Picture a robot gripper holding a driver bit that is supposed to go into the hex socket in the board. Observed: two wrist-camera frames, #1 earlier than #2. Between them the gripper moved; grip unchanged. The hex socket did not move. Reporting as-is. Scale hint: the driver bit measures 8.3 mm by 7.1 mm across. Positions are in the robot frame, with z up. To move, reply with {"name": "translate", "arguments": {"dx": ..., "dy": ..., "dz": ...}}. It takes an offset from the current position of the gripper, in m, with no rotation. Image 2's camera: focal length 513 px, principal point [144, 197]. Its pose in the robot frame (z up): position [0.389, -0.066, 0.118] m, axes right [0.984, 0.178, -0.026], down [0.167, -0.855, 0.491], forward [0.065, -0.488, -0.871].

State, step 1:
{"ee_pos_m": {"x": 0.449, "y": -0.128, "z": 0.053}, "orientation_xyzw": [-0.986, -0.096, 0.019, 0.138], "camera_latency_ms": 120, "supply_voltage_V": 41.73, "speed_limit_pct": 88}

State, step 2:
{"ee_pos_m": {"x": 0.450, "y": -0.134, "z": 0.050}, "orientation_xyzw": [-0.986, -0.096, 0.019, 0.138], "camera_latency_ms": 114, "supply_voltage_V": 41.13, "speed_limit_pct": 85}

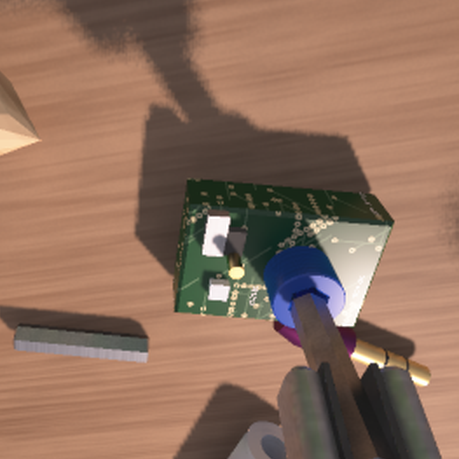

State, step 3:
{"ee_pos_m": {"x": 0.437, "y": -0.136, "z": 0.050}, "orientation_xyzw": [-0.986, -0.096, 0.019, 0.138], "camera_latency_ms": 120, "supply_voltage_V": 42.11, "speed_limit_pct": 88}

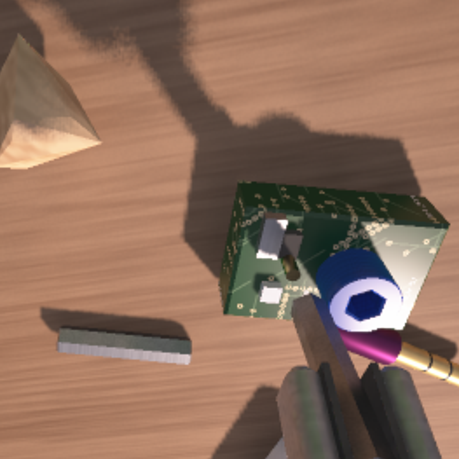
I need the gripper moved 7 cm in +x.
{"name": "translate", "arguments": {"dx": 0.070, "dy": 0.000, "dz": 0.000}}
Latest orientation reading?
[-0.986, -0.096, 0.019, 0.138]
